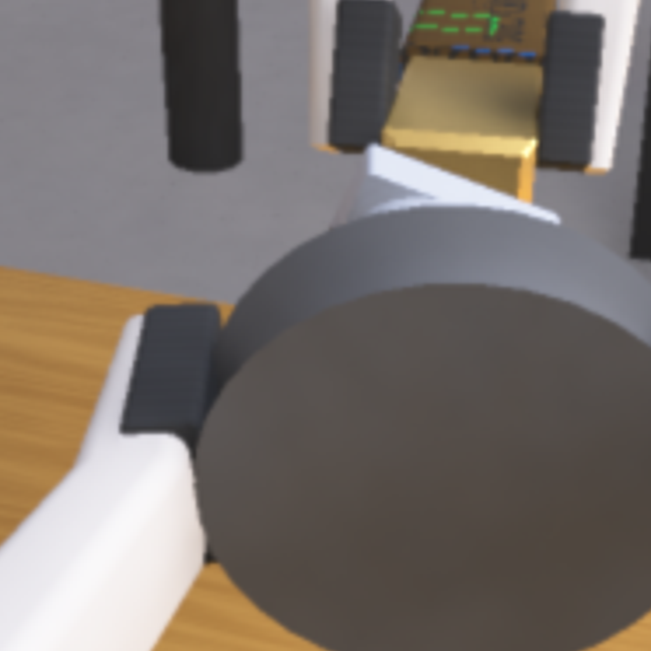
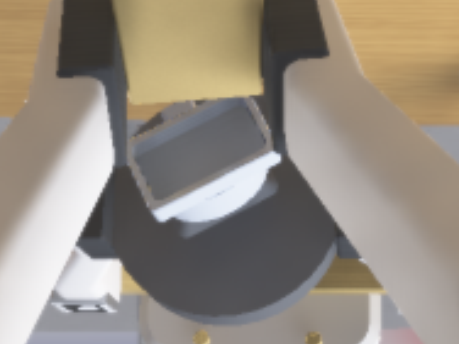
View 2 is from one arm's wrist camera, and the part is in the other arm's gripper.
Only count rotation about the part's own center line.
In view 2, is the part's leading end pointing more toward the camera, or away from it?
toward

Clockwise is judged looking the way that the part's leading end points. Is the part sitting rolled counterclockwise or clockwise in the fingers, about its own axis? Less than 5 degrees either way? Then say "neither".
clockwise
